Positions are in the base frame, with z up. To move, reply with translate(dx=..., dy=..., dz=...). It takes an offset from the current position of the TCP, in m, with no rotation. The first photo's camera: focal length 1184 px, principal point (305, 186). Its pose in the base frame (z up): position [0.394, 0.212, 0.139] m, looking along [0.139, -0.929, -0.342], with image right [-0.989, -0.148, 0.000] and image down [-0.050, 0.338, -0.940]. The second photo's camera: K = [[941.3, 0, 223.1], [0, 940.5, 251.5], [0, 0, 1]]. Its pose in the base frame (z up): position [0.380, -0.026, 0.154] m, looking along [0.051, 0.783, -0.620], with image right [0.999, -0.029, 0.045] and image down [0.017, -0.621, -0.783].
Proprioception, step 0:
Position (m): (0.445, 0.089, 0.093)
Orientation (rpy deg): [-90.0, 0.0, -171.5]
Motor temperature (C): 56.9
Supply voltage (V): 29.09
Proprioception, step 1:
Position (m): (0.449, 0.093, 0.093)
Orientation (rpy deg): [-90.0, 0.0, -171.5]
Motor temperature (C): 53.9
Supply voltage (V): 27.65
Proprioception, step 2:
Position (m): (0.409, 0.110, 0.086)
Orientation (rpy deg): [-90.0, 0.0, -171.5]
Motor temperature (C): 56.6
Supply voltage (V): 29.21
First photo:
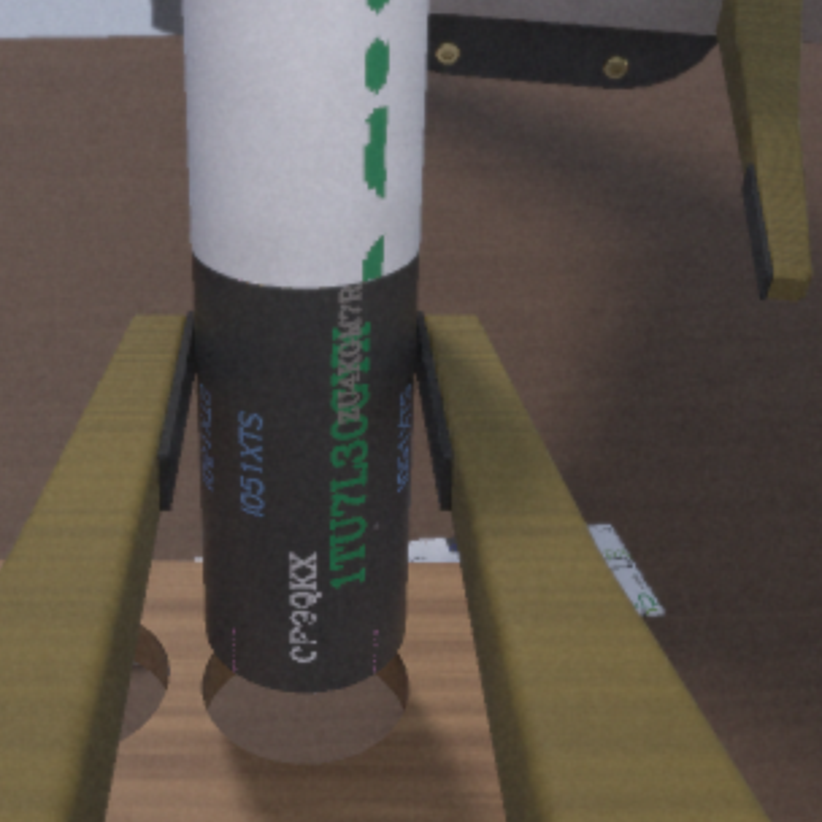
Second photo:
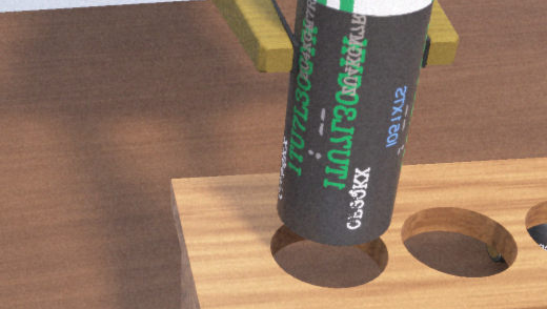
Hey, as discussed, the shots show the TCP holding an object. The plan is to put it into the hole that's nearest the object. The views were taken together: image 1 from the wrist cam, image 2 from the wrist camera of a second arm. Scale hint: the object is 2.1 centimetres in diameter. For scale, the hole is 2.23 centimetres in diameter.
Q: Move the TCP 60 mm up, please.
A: translate(dx=0.000, dy=0.000, dz=0.060)

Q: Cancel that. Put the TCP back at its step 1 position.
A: translate(dx=0.040, dy=-0.017, dz=0.007)
